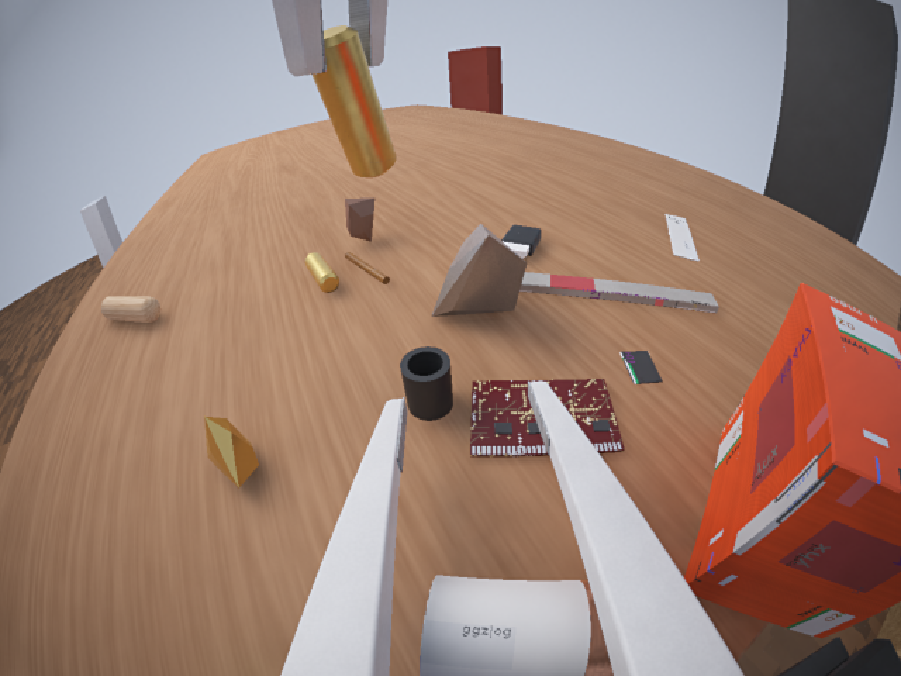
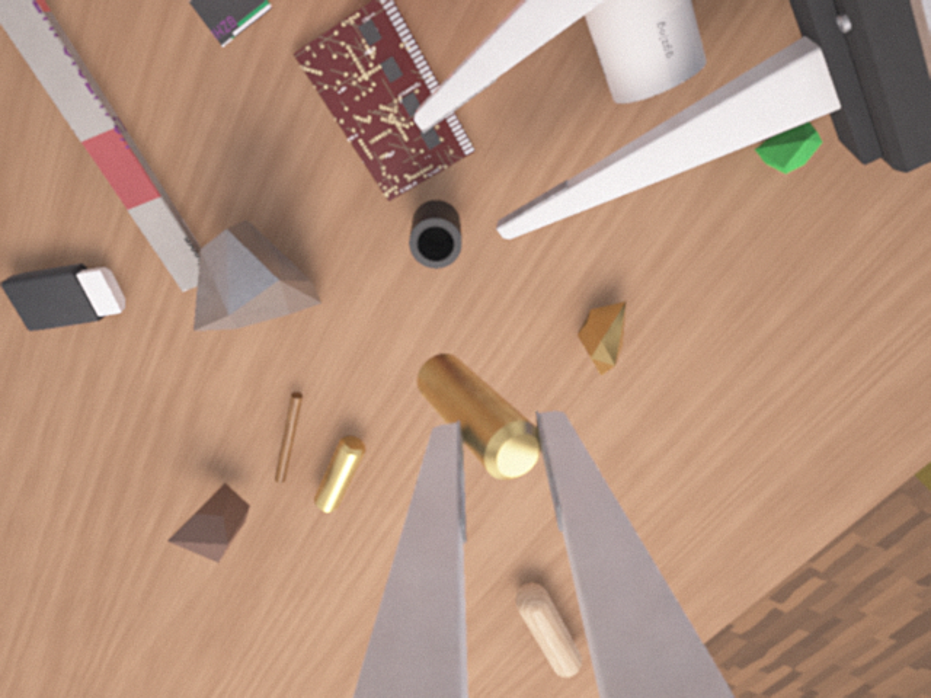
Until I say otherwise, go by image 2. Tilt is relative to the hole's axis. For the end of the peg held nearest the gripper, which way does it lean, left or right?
right
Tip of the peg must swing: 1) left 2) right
2
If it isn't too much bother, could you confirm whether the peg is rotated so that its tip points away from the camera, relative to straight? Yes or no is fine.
Yes
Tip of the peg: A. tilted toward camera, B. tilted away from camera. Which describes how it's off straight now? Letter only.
B
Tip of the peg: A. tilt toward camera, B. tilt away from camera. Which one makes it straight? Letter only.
A
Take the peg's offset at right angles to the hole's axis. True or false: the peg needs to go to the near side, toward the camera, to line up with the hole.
True
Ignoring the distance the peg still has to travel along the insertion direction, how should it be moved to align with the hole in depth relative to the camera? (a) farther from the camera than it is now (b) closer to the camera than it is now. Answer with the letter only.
b
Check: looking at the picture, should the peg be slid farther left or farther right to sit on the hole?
Farther left
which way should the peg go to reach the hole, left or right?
left
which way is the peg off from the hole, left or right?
right
